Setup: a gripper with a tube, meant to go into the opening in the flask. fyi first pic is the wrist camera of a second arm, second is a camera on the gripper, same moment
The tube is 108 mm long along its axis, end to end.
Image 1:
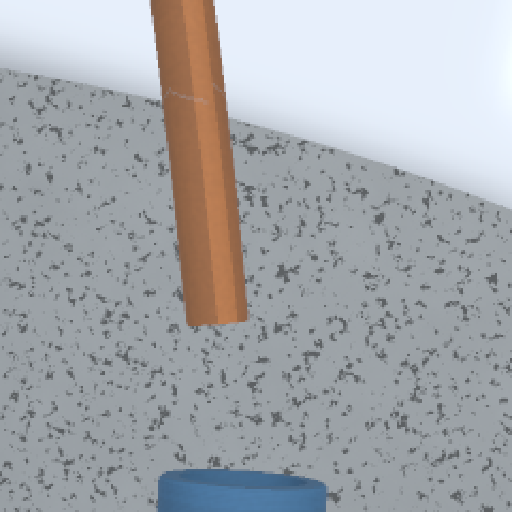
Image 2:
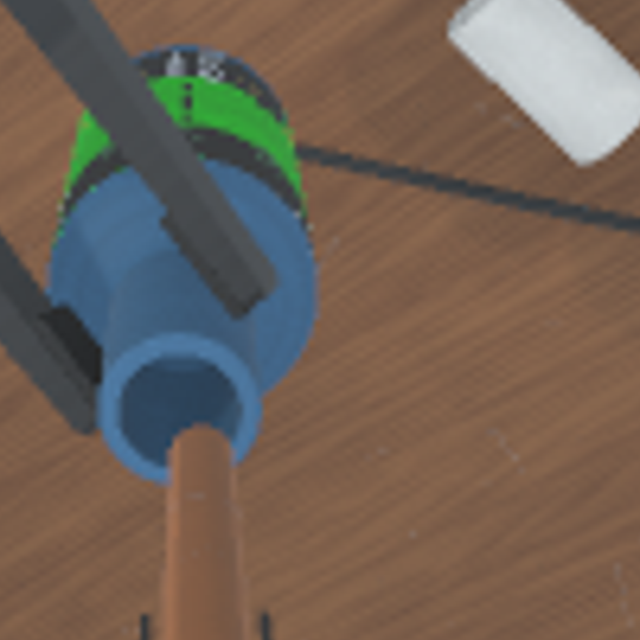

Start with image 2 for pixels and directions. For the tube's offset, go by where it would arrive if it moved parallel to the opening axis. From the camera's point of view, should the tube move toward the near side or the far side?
Toward the far side.

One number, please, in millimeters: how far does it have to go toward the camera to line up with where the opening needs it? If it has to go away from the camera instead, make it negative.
-2.9 mm

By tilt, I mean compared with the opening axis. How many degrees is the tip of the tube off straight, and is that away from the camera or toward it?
11°, away from the camera

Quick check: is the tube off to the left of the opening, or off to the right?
It's off to the right.

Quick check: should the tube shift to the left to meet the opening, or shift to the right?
It should shift to the left.
